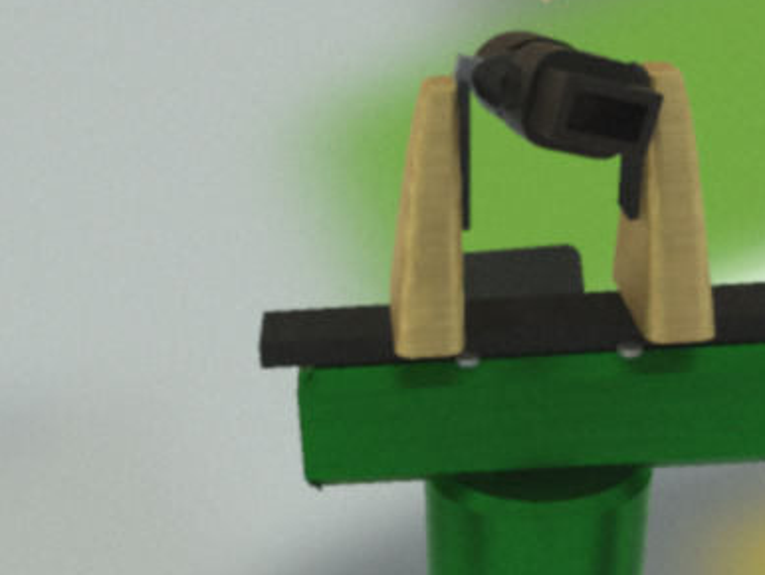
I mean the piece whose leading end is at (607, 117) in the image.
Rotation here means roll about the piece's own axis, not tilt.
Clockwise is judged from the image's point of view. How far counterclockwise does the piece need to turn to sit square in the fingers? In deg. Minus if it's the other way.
15

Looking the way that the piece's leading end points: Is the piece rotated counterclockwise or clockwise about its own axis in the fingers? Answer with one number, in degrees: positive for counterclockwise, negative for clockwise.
15
